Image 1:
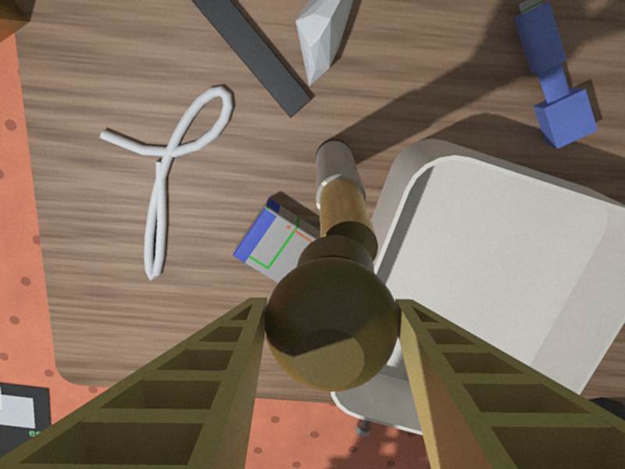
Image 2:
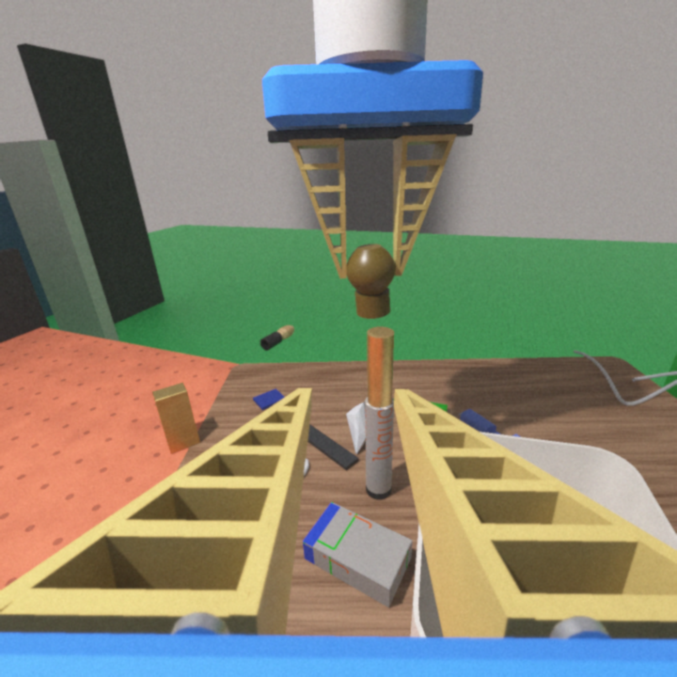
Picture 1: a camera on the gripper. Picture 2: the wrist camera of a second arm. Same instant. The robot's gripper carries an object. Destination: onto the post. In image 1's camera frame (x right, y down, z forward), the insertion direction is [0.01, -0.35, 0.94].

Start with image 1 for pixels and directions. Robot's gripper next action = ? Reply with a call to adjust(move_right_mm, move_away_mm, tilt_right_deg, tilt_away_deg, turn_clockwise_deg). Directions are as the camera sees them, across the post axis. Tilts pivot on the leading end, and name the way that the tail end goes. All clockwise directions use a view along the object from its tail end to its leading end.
adjust(5.4, -0.1, 4, 0, 0)
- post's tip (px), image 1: [349, 248]
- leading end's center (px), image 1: [335, 270]
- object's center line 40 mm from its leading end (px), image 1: [329, 344]
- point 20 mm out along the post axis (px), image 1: [353, 273]
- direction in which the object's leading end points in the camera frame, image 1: [0.08, -0.35, 0.93]
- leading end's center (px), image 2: [373, 312]
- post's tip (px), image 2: [380, 332]
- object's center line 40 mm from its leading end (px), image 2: [369, 255]
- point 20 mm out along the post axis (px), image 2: [381, 306]
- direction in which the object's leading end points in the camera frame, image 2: [0.10, 0.89, 0.44]
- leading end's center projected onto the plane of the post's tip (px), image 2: [373, 333]
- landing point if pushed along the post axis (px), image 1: [333, 250]
